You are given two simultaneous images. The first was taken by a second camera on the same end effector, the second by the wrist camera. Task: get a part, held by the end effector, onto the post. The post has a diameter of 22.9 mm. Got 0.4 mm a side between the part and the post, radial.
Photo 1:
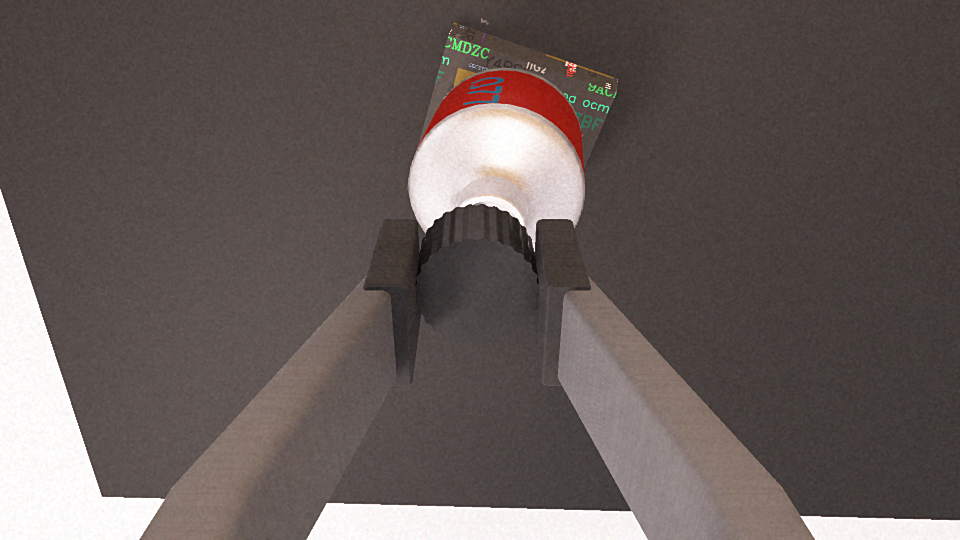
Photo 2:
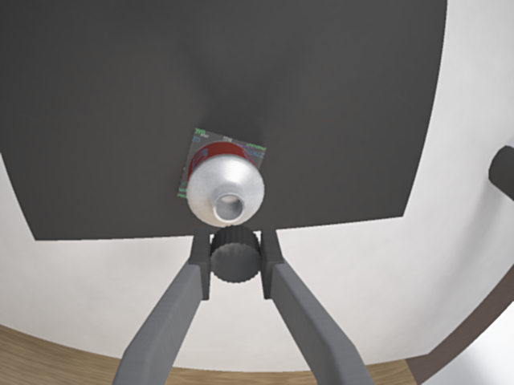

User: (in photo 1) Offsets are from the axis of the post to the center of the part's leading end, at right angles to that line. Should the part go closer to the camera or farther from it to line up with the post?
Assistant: Farther
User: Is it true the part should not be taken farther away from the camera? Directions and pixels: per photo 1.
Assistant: No
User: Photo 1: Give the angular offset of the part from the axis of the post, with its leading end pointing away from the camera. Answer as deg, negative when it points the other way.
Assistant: 2
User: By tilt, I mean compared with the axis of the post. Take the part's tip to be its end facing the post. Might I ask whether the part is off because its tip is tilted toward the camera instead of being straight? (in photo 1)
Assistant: No
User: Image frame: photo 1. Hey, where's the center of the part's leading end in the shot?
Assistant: (477, 255)
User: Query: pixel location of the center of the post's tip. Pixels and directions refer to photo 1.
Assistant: (488, 229)
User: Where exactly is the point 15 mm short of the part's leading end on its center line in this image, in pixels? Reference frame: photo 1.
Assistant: (477, 286)
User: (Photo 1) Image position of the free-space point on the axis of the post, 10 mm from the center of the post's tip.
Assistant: (485, 245)
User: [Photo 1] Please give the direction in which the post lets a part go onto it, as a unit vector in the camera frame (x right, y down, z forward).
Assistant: [0.11, -0.52, 0.85]
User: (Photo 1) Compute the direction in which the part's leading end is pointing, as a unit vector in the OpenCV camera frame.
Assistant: [0.00, -0.50, 0.87]
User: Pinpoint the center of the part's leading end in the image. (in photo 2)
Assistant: (235, 245)
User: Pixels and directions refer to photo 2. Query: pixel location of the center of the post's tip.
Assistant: (229, 208)
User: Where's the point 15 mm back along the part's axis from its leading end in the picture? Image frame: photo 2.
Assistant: (235, 260)
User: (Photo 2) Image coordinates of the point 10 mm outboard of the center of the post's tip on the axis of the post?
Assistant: (231, 215)
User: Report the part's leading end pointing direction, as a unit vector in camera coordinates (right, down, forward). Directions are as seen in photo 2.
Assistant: [-0.08, -0.43, 0.90]
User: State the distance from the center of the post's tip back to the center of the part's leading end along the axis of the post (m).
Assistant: 0.0312 m
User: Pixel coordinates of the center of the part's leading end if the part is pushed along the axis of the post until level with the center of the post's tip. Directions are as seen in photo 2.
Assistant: (229, 219)
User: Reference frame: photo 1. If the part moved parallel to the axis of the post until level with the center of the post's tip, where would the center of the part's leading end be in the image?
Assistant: (488, 203)
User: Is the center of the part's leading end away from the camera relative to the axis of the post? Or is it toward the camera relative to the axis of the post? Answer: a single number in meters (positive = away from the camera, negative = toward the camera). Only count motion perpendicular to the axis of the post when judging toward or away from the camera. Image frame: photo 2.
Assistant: 0.0086
